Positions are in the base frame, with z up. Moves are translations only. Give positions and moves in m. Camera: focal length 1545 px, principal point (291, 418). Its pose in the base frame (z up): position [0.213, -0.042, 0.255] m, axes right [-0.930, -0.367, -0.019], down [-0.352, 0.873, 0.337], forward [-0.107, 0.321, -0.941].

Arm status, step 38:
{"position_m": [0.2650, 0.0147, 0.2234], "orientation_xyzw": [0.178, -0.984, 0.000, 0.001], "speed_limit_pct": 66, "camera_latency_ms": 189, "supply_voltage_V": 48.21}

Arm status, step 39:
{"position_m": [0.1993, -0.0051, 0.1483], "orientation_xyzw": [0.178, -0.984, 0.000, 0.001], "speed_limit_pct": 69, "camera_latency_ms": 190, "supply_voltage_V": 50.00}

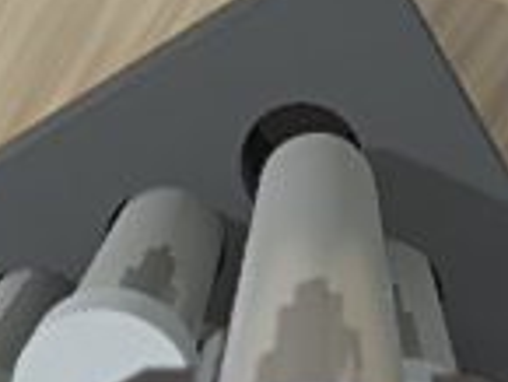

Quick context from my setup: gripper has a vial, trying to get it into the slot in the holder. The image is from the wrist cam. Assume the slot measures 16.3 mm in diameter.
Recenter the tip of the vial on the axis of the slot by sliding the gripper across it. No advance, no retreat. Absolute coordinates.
[0.2019, -0.0059, 0.1483]
